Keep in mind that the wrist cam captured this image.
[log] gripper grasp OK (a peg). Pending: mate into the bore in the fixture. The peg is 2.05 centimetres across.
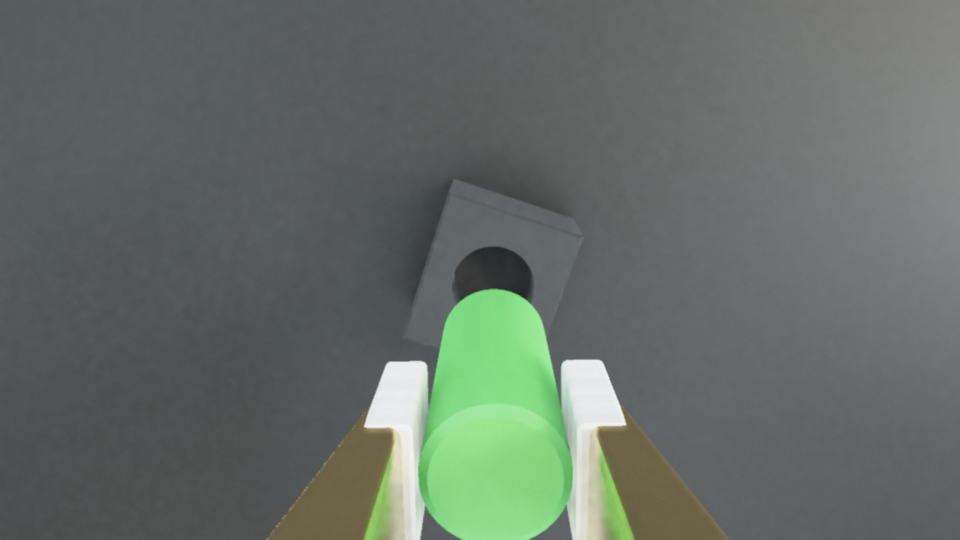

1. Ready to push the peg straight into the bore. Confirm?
Yes. It's lined up and straight, so slide it straight in.
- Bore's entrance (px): (493, 286)
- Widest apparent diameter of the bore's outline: 83 px
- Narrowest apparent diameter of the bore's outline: 79 px
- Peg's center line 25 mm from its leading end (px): (494, 380)
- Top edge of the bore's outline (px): (493, 246)
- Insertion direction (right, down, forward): [0.01, -0.24, 0.97]
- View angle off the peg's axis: 18°
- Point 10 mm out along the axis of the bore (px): (493, 297)
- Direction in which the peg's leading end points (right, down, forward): [0.01, -0.24, 0.97]
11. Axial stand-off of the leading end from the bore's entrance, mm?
Can't tell exactly when looking along the axis: roughly 31 to 53 mm. A side view would settle it.
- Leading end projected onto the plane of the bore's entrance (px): (493, 287)
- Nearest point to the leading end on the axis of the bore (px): (493, 335)
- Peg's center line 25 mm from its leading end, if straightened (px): (494, 380)
